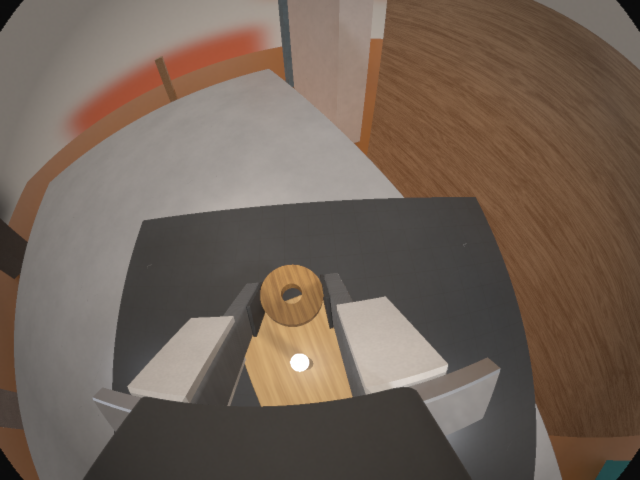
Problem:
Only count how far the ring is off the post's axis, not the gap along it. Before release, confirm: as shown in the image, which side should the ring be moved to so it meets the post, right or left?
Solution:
Right
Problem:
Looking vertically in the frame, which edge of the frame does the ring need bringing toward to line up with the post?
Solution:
The bottom edge
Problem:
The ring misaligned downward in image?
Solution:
No
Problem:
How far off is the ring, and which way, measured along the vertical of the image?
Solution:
35 mm toward the top
